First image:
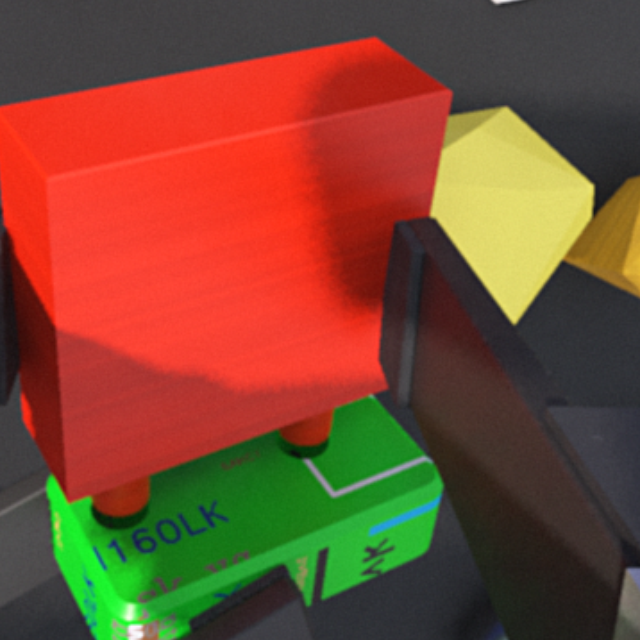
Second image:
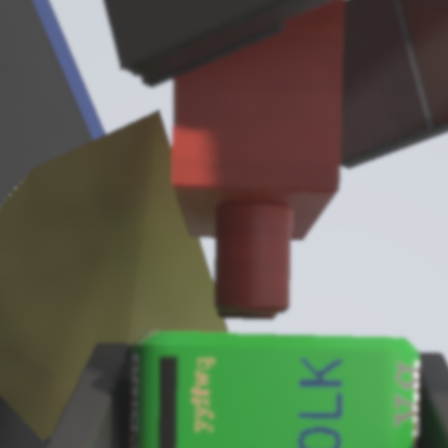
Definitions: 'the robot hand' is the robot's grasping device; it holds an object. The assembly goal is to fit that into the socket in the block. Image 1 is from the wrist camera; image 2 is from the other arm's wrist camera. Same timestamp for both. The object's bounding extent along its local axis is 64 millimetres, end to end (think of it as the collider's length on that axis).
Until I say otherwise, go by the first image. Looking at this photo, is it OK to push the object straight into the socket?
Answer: Yes. It's lined up and straight, so guide it straight in.

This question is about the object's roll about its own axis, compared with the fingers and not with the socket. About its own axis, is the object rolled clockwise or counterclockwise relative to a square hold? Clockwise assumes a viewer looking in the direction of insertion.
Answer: Counterclockwise

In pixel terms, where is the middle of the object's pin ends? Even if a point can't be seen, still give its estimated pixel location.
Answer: (215, 460)

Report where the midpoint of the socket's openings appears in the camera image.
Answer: (215, 471)

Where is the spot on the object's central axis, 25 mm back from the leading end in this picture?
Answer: (221, 340)

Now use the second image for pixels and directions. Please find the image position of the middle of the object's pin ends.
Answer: (249, 316)

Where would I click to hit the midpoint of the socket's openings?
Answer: (248, 335)

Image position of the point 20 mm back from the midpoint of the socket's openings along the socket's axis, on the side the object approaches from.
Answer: (251, 180)

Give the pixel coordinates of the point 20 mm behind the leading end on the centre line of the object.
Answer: (251, 160)

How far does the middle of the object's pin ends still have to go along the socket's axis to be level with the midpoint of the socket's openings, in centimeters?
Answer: 0.2 cm

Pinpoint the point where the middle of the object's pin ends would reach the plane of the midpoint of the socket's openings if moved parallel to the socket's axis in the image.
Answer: (248, 335)

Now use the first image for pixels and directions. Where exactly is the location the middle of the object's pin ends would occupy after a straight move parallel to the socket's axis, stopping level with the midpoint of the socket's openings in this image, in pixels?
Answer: (215, 471)
